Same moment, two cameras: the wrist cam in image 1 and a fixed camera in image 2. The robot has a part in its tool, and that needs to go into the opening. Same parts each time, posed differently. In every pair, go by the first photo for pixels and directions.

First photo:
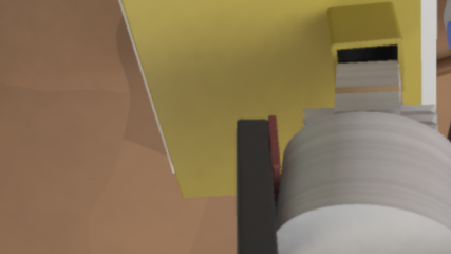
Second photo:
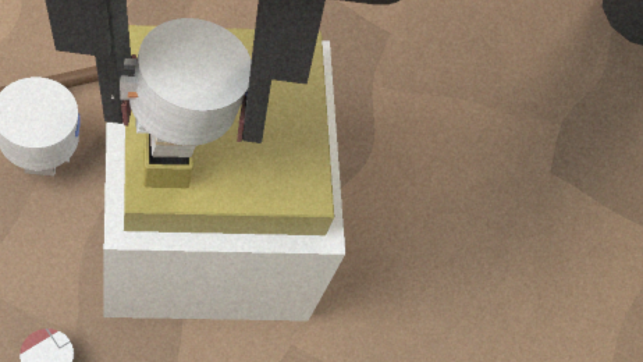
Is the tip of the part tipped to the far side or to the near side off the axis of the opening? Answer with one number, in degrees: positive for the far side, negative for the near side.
-2

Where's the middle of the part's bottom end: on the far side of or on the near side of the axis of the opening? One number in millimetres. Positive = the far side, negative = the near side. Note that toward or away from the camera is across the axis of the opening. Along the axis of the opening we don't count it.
0.0

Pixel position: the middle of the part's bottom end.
[370, 82]

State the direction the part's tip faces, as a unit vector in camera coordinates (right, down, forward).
[0.17, -0.60, 0.78]

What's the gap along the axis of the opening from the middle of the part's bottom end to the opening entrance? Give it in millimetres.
5.1 mm

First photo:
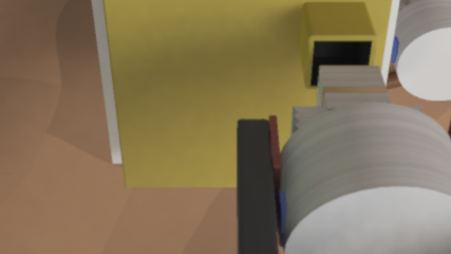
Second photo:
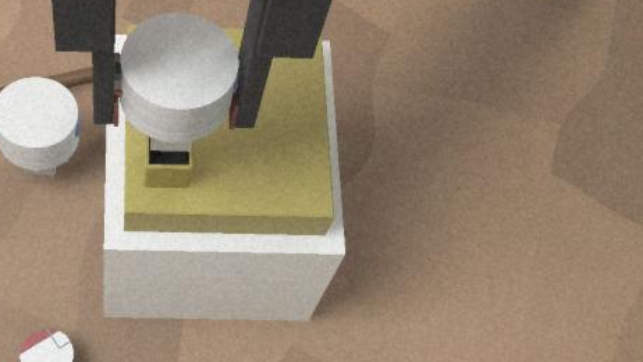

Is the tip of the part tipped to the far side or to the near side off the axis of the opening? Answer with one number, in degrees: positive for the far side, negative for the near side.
0

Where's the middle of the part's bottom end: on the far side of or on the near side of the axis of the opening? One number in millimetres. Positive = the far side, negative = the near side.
0.0

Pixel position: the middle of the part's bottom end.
[346, 87]

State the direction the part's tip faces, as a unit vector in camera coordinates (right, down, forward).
[0.00, -0.52, 0.86]

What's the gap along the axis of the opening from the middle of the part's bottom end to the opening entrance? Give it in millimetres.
9.9 mm

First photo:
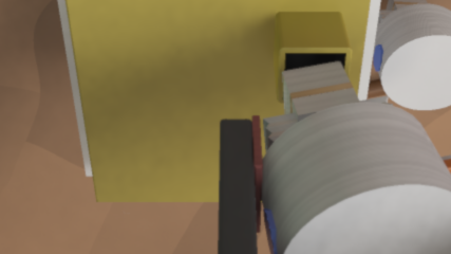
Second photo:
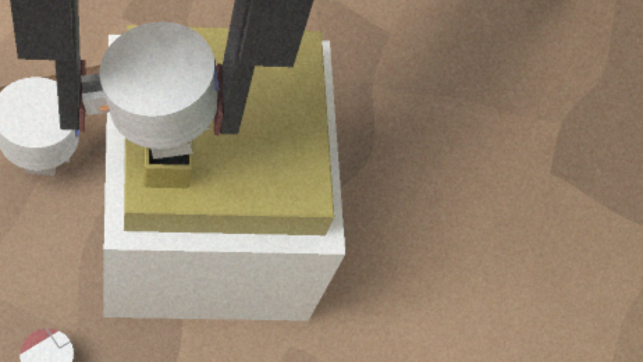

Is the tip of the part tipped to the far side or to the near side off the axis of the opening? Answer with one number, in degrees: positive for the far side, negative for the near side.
-2

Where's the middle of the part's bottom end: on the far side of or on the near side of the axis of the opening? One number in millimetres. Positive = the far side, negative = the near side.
1.8

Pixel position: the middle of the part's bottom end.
[311, 87]

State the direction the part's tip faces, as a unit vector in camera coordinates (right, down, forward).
[-0.16, -0.51, 0.84]

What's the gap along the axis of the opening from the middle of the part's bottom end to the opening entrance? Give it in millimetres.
2.0 mm

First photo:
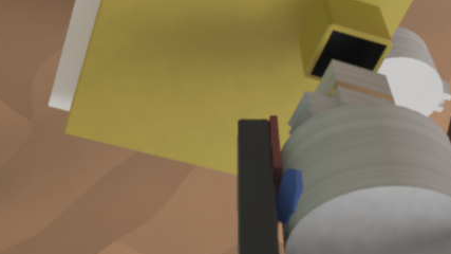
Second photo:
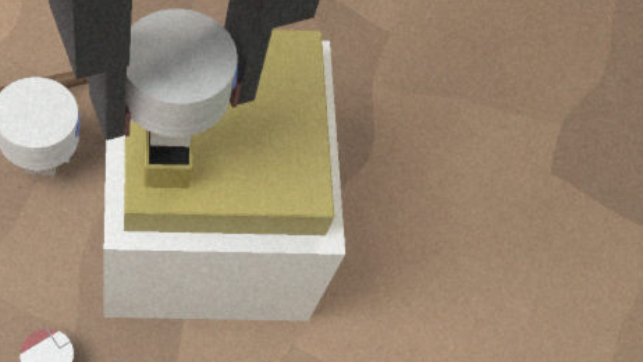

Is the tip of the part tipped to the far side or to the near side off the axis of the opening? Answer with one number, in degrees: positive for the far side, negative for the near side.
0

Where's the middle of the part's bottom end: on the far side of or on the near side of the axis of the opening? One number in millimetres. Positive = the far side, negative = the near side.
3.1

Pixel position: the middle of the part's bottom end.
[346, 87]

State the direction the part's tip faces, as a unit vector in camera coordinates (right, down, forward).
[0.00, -0.52, 0.86]

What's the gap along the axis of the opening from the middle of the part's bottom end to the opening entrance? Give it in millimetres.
6.9 mm

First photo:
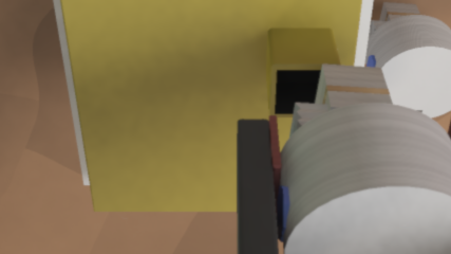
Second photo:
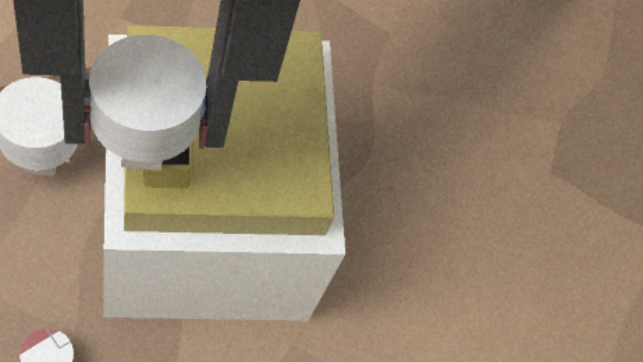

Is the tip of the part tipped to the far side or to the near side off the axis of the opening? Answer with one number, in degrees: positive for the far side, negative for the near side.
0

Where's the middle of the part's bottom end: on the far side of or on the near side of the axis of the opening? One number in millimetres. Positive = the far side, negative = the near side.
-2.2

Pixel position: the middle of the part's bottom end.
[346, 87]

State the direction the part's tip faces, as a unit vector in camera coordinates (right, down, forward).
[0.00, -0.52, 0.86]

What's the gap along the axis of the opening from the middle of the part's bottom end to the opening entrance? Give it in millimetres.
3.3 mm
